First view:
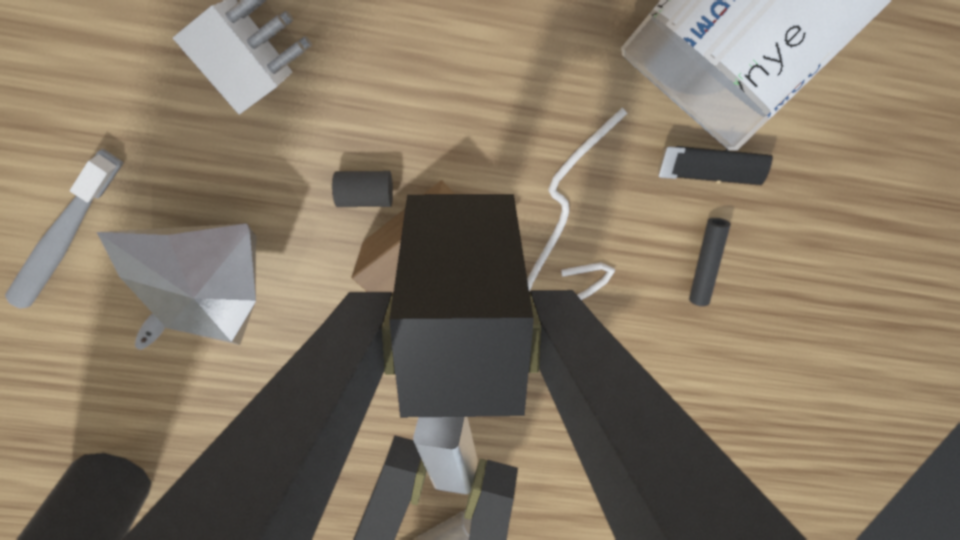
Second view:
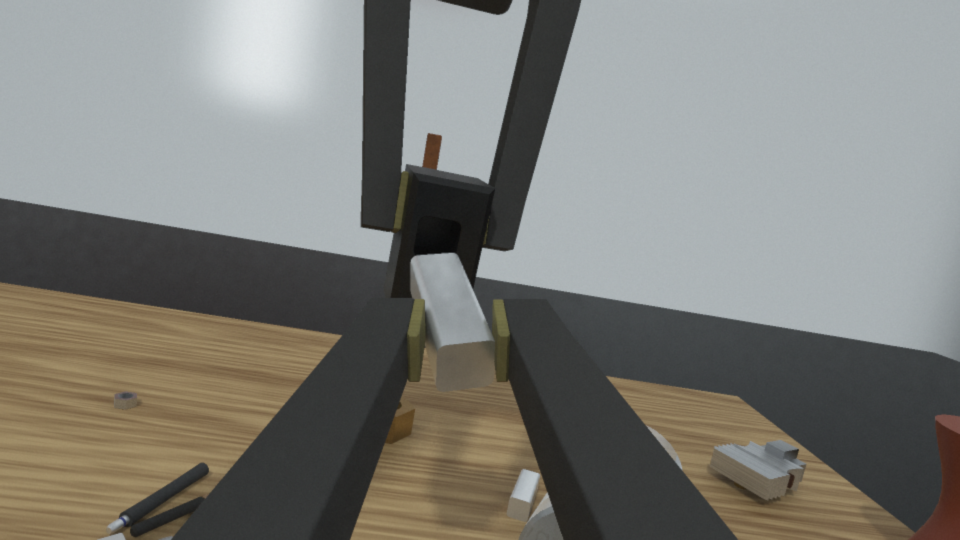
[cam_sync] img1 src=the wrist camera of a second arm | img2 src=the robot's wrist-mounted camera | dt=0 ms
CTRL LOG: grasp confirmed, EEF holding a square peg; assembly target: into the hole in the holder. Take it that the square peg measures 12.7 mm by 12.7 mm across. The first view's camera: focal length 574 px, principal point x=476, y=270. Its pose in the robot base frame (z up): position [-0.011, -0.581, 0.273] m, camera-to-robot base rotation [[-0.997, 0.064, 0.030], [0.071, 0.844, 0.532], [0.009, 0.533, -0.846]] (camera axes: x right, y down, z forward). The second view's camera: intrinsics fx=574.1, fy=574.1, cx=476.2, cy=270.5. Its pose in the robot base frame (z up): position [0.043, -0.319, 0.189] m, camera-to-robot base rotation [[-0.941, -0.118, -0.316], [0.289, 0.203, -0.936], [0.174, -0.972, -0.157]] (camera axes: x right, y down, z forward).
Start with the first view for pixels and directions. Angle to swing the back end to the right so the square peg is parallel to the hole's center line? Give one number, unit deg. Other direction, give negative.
-7
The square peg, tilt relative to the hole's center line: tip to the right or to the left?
left
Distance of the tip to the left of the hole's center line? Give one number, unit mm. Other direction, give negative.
4.0
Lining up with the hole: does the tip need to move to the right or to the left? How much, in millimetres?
4.0 mm right
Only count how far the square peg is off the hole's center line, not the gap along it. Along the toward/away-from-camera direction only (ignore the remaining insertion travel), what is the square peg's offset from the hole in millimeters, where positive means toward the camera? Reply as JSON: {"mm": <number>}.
{"mm": -3.8}
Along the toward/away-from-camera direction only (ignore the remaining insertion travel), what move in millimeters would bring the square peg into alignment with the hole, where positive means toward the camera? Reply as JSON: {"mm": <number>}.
{"mm": 3.8}
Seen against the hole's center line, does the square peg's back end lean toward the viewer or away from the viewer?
away
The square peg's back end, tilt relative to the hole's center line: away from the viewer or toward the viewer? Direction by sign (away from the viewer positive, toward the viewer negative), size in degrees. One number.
14
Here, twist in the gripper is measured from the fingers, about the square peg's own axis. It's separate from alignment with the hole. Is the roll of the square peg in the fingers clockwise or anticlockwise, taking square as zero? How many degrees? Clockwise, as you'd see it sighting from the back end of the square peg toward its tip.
2° clockwise
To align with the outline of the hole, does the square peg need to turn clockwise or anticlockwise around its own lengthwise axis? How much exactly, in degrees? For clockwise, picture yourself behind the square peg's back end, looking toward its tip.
12° clockwise
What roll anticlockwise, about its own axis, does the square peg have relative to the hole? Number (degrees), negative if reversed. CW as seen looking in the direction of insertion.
12
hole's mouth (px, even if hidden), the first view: x=453, y=358
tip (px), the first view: x=439, y=424
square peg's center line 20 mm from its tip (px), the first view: x=449, y=452
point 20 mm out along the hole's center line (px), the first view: x=454, y=413
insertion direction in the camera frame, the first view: [0.01, -0.80, -0.60]
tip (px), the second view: x=434, y=275
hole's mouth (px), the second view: x=437, y=240
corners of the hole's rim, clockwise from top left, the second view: x=420, y=215, x=462, y=222, x=454, y=263, x=412, y=257
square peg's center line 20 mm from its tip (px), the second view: x=449, y=319
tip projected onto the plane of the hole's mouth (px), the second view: x=422, y=249
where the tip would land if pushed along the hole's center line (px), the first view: x=436, y=347
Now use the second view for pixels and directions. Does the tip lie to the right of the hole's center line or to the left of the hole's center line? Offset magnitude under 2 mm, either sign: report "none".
left
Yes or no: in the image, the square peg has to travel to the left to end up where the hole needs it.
No
